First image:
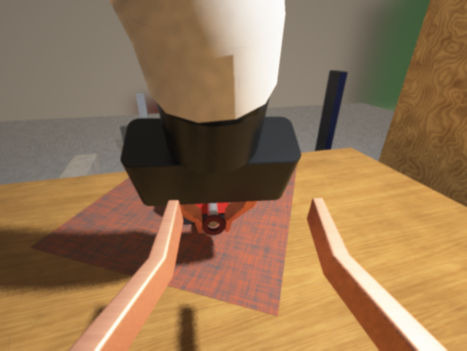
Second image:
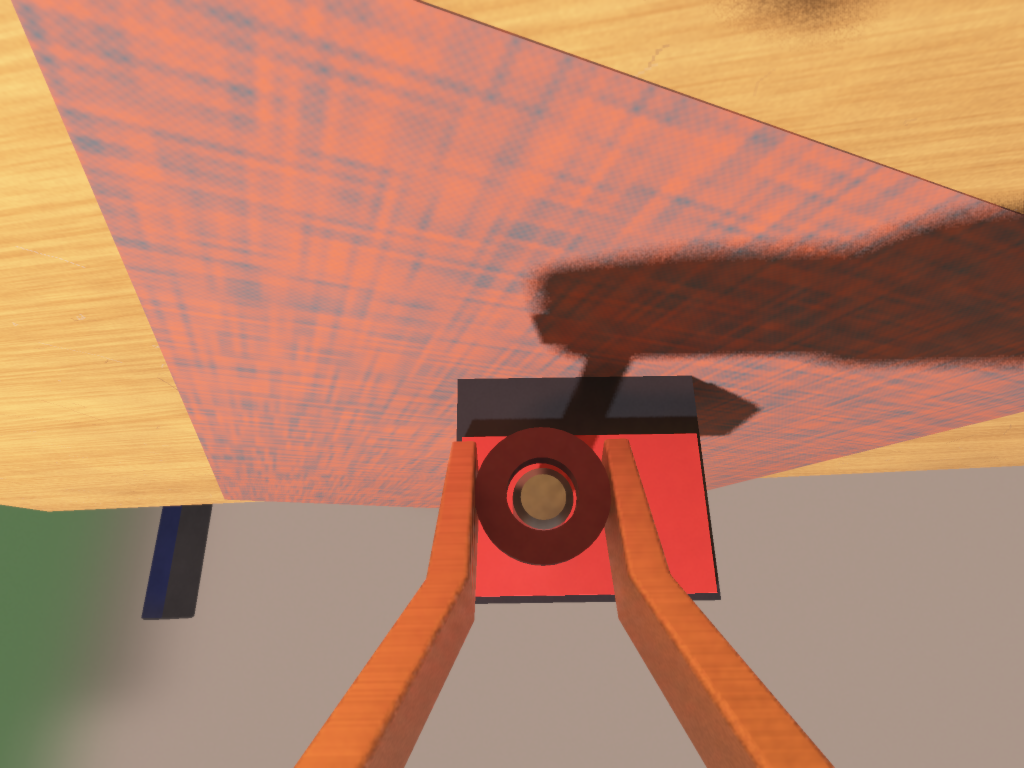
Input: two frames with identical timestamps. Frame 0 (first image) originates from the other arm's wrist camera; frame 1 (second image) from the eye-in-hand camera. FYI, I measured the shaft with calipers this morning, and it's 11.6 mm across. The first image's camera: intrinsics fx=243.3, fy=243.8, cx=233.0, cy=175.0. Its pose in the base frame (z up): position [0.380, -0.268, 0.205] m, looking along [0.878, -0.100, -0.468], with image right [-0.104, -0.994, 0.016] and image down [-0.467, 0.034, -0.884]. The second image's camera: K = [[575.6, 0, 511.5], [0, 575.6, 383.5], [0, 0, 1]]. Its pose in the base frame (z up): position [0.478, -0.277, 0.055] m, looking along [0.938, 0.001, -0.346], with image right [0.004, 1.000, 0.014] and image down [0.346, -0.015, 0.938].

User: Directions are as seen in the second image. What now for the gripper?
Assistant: It's lined up and straight, so guide it straight on.
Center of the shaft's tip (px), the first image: [213, 223]
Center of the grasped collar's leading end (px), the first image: [213, 223]
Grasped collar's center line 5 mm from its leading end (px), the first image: [213, 226]
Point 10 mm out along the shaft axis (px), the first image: [213, 229]
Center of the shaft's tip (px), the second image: [543, 496]
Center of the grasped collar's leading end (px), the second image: [541, 497]
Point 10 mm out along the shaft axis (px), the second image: [546, 487]
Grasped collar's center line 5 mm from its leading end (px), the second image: [542, 493]
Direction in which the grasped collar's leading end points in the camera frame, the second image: [0.01, 0.35, 0.94]
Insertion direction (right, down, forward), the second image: [0.00, 0.35, 0.94]
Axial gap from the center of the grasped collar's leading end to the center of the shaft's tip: 0 mm
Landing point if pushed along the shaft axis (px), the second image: [541, 497]
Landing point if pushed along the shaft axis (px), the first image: [213, 223]
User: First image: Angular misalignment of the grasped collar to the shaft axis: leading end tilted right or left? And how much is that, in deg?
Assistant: 0 degrees
